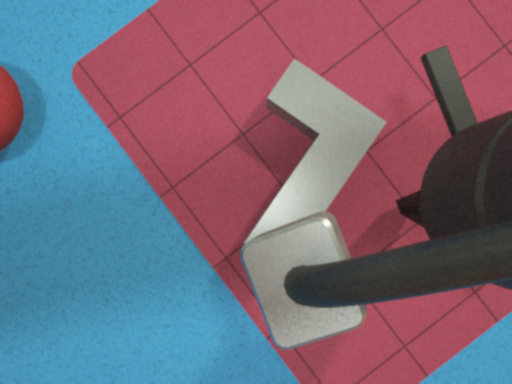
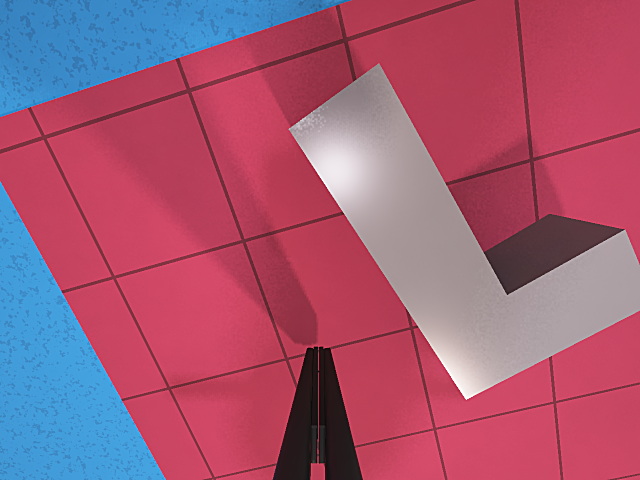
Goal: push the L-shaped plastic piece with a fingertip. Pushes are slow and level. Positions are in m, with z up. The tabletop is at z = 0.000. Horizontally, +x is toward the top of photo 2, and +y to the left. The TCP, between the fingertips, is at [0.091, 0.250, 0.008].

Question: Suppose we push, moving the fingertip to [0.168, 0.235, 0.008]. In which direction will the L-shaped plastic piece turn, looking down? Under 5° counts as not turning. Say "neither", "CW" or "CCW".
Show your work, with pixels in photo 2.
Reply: The push goes from [318, 360] to [364, 162].
In photo 2, it goes mostly up.
The center of mass is at [449, 254]. Projected to the push's height, it's at [442, 249].
The push's line passes left of the center of mass.
Pushing up, left of the center of mass, turns it clockwise.
Answer: CW
